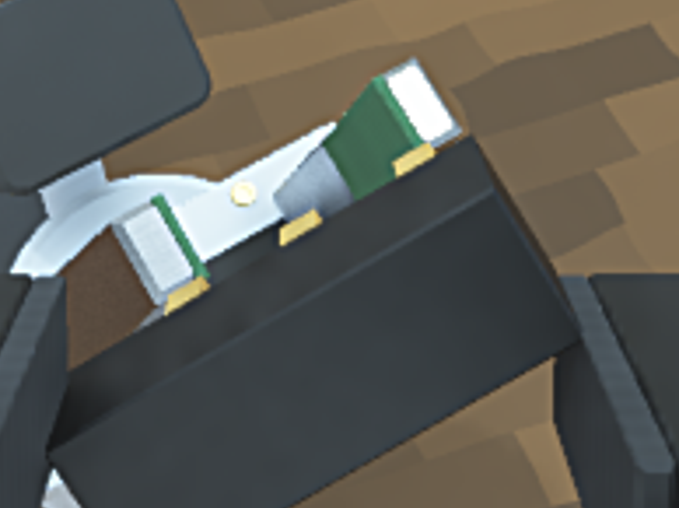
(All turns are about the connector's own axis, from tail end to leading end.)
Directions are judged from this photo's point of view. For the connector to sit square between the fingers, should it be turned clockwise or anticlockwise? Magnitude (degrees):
Clockwise, 31.5°
